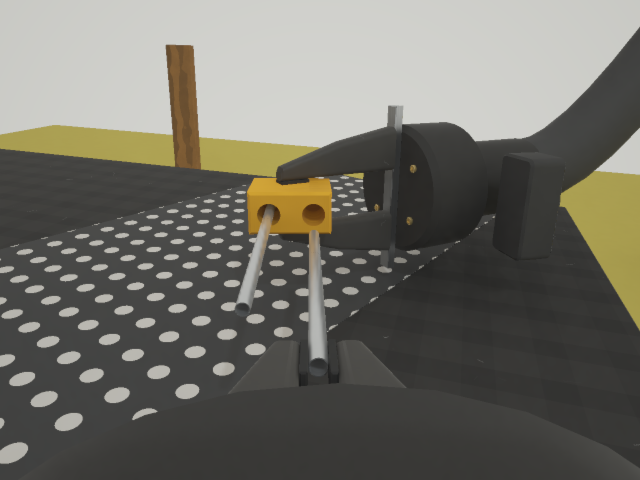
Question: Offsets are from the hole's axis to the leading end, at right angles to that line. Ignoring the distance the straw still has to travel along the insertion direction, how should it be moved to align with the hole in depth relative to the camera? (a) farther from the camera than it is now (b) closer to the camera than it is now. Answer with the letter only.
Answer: b
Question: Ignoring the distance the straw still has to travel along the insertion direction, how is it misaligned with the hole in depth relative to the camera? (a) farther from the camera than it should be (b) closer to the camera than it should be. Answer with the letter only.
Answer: a
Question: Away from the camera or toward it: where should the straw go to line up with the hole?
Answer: Toward it
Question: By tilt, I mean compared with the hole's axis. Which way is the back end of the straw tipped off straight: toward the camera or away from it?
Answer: The back end is tipped toward the camera.
